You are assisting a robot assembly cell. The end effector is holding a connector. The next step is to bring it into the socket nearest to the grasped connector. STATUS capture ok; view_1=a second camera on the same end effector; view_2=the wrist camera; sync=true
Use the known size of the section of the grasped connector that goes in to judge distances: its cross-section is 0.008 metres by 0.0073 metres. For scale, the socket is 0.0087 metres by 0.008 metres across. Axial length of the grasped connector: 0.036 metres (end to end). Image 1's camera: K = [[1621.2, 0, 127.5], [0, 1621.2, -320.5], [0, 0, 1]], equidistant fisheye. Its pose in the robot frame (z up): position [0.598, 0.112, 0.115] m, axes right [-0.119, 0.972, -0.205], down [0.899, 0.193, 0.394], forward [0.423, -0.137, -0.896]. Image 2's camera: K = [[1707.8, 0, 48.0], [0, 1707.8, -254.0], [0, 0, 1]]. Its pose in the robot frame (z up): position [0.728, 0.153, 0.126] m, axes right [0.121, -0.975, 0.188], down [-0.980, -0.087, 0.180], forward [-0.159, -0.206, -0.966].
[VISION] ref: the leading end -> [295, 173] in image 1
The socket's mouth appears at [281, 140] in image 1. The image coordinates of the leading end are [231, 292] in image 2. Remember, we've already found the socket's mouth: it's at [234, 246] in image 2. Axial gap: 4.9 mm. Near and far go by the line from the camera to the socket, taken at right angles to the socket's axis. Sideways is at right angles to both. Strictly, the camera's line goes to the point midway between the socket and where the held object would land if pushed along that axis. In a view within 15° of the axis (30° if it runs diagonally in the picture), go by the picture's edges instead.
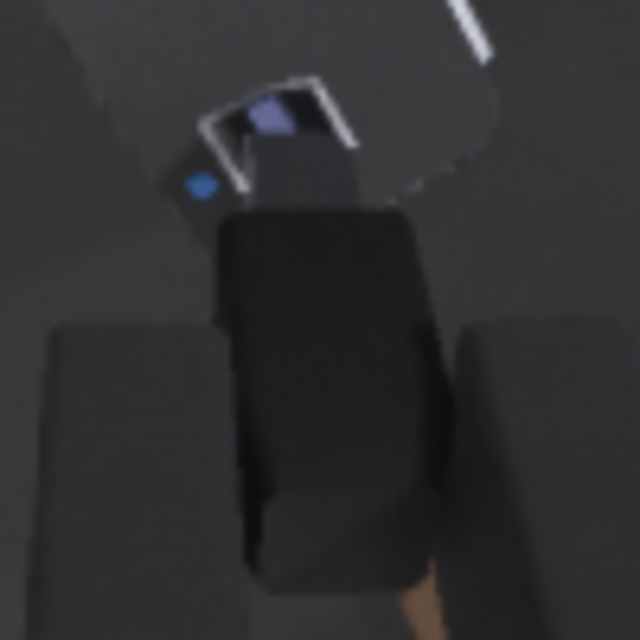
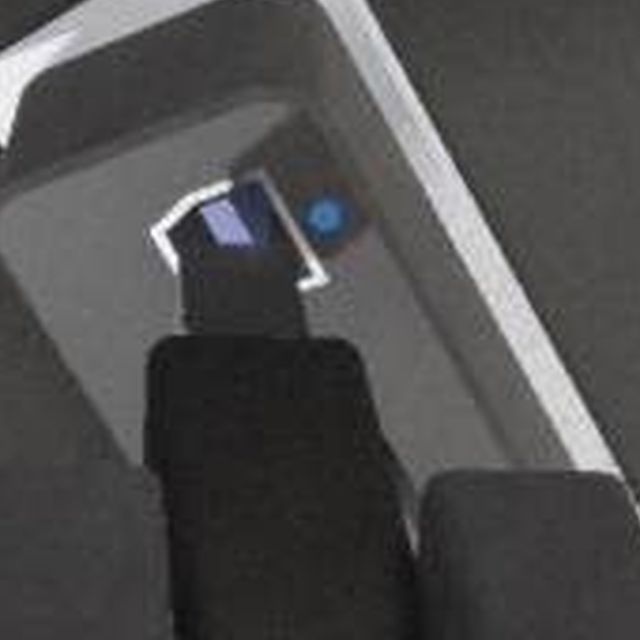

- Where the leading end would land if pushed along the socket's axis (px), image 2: [233, 246]
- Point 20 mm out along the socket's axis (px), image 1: [343, 290]
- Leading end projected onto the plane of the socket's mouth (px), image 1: [282, 140]

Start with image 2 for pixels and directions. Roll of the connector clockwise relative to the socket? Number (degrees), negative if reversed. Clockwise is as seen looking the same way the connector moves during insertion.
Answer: 29
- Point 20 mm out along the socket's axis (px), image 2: [223, 461]

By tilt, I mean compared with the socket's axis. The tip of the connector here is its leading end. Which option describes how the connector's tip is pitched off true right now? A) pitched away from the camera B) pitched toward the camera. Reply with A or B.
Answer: A

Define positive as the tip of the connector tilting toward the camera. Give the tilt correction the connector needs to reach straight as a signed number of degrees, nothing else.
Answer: 4

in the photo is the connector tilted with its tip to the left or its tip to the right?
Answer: left
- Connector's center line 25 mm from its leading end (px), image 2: [276, 580]
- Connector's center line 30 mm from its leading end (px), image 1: [336, 463]

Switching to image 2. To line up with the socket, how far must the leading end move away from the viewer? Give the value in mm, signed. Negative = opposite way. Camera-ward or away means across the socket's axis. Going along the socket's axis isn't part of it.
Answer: 0.0

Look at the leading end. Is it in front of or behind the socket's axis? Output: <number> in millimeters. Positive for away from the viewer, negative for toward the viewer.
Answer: 0.0

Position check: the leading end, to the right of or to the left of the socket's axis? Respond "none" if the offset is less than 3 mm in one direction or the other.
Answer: none
